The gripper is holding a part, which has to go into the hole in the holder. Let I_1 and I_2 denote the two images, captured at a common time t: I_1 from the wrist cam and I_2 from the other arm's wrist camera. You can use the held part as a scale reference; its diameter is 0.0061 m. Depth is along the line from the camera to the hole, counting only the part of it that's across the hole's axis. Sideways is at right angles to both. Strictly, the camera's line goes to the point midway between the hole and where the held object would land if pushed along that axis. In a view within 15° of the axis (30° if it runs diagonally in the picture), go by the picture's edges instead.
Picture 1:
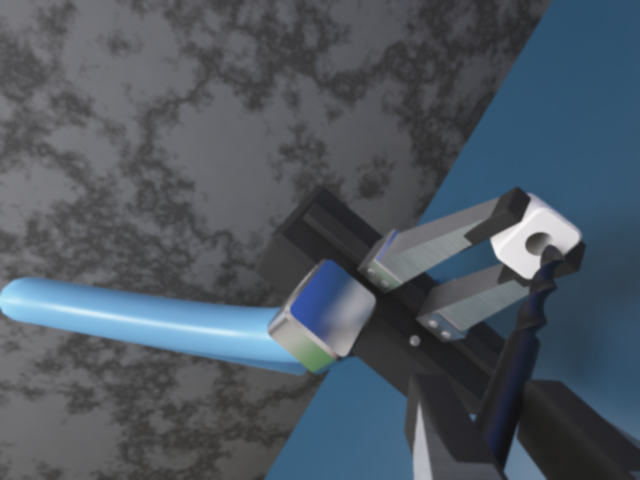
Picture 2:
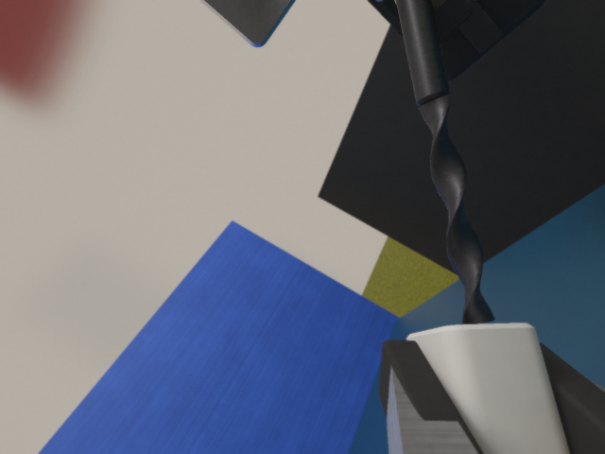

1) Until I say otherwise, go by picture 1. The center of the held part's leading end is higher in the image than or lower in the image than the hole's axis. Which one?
Lower

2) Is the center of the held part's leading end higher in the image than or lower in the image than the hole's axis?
Lower

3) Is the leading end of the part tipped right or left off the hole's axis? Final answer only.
Right

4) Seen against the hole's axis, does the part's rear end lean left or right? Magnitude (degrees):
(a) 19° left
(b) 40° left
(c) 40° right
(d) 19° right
a

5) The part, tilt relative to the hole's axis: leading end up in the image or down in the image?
Up

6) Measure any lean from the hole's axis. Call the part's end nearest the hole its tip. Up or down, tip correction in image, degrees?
Down 10°

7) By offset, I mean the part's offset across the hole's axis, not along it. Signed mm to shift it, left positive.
4 mm

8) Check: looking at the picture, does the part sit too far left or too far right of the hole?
Too far right
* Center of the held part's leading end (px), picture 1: (555, 252)
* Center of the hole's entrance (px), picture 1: (539, 244)
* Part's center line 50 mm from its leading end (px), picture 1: (516, 362)
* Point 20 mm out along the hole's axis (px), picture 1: (558, 269)
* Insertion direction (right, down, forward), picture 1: [0.31, -0.32, 0.89]
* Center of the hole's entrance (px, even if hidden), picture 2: (460, 329)
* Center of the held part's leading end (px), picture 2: (478, 321)
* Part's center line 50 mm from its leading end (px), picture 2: (426, 64)
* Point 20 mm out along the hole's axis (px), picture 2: (440, 229)
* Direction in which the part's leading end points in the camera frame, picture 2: [0.19, 0.98, -0.02]
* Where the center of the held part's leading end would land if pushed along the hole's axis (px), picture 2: (480, 329)
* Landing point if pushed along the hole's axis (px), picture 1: (553, 250)

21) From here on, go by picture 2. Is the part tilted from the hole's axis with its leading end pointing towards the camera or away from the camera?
Away

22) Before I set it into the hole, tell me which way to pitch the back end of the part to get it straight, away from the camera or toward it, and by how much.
Away from the camera by 22°
